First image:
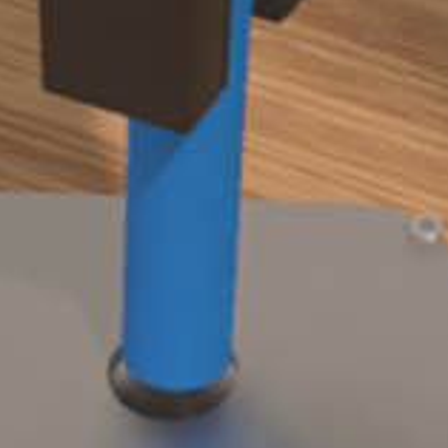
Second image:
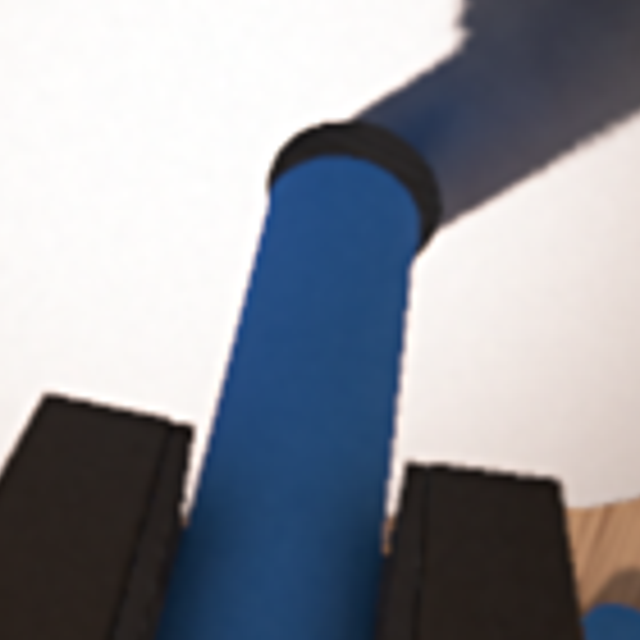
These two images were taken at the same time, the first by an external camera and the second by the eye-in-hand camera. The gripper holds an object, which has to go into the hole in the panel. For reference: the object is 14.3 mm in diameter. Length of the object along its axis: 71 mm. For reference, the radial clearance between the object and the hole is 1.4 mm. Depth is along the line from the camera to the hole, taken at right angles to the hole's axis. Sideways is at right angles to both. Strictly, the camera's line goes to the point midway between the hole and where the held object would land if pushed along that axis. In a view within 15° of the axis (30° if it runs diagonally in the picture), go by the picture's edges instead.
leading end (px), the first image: [176, 353]
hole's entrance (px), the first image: [172, 371]
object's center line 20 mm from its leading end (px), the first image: [181, 231]
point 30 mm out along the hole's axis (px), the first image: [159, 212]
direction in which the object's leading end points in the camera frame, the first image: [-0.01, 0.74, 0.67]
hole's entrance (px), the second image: [352, 199]
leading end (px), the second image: [340, 223]
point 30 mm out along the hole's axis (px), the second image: [257, 356]
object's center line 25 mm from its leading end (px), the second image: [314, 371]
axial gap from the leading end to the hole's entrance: 3.8 mm
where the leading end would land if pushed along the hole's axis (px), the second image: [350, 206]
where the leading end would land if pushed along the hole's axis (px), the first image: [177, 372]
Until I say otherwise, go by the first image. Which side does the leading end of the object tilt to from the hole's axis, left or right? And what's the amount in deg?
6° left
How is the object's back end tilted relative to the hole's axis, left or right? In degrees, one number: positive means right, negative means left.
6
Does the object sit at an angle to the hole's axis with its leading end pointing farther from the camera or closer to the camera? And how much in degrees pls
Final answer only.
9° closer
